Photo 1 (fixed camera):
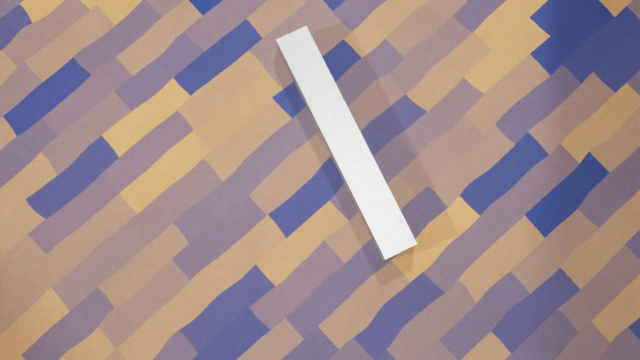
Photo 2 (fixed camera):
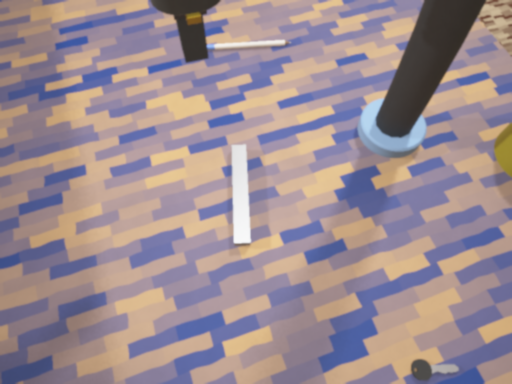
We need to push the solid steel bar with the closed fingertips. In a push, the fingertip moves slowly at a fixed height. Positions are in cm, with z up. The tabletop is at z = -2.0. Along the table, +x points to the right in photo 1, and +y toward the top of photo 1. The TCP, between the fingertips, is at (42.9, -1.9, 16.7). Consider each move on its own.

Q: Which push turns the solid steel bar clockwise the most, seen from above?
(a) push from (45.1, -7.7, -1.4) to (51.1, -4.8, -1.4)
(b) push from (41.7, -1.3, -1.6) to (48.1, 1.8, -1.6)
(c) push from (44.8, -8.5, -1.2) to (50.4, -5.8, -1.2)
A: (b)
